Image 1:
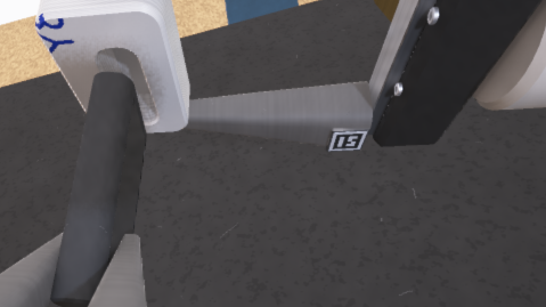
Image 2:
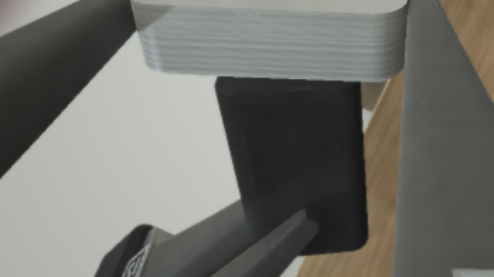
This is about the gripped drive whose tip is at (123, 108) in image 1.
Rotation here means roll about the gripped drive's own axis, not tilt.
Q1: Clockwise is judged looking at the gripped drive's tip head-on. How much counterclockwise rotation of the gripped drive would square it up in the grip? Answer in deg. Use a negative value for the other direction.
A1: 2
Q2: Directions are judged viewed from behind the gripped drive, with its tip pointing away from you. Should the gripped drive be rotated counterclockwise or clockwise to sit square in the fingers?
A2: Clockwise
